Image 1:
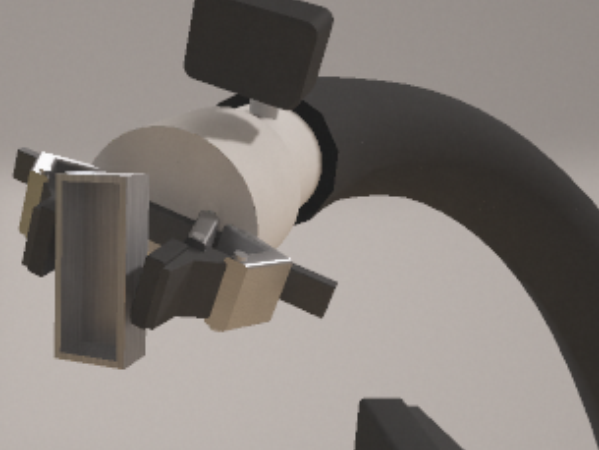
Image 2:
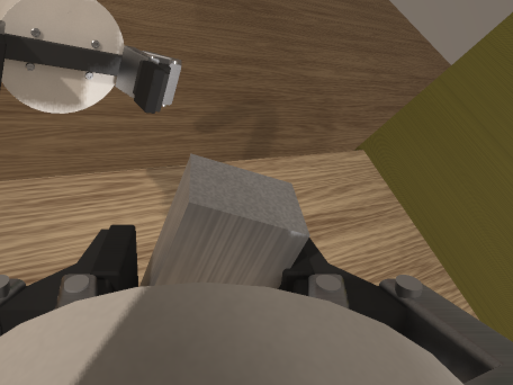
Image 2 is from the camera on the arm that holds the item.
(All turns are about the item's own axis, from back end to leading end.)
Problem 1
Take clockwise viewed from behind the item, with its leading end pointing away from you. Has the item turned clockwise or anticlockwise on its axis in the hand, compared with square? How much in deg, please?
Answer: Clockwise, 19 deg
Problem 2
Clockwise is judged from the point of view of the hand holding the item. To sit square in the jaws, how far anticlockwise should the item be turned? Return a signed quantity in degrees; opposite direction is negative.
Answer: 19
